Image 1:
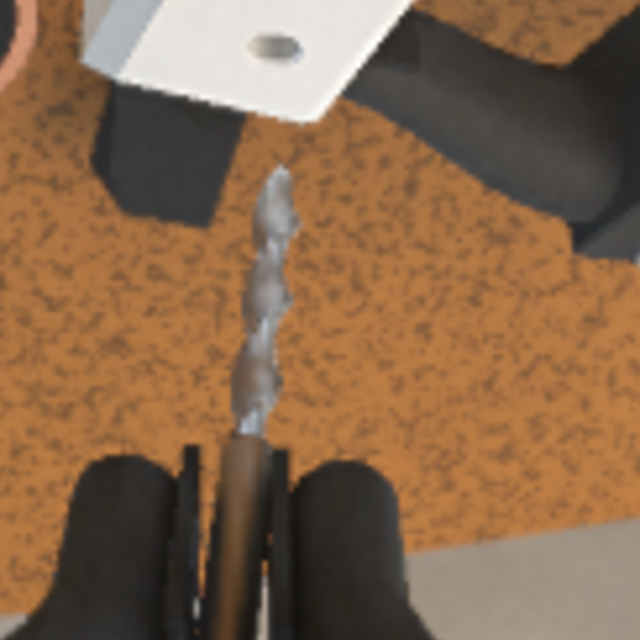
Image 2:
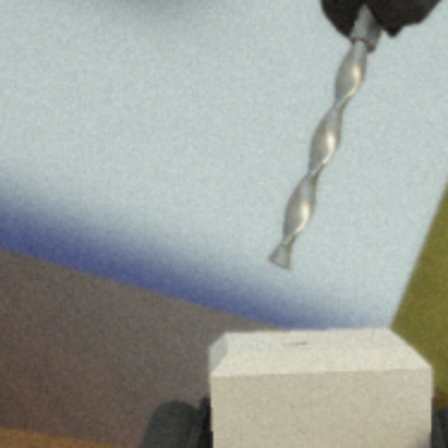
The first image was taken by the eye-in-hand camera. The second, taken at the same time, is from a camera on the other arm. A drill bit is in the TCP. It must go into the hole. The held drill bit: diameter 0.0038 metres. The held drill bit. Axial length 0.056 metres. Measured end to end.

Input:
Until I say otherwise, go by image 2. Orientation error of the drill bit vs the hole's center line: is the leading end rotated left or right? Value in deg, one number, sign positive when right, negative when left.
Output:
-22
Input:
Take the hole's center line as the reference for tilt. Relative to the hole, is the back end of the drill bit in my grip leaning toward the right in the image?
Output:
Yes
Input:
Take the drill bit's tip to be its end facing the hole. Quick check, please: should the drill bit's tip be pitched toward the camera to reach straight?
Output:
No
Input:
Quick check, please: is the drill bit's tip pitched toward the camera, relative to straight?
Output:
Yes
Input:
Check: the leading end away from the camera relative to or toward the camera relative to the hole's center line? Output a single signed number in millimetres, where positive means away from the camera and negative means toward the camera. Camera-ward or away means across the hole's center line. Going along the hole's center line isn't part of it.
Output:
-1.7
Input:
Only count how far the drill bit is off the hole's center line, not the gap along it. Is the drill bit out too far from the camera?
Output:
No
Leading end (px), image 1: (281, 187)
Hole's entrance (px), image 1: (272, 51)
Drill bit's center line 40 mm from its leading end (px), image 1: (237, 551)
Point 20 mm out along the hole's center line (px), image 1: (266, 285)
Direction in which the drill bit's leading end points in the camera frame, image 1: [0.06, -0.69, 0.72]
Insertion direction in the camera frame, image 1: [0.02, -0.94, 0.33]
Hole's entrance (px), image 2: (292, 342)
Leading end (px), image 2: (278, 265)
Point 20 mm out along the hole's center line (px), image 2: (288, 190)
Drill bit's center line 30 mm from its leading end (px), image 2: (359, 51)
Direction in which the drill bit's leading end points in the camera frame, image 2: [-0.36, 0.93, 0.00]
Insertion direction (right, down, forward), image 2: [0.01, 0.96, 0.28]
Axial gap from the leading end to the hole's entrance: 10.6 mm
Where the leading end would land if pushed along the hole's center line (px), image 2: (280, 345)
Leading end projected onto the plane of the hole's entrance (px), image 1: (284, 66)
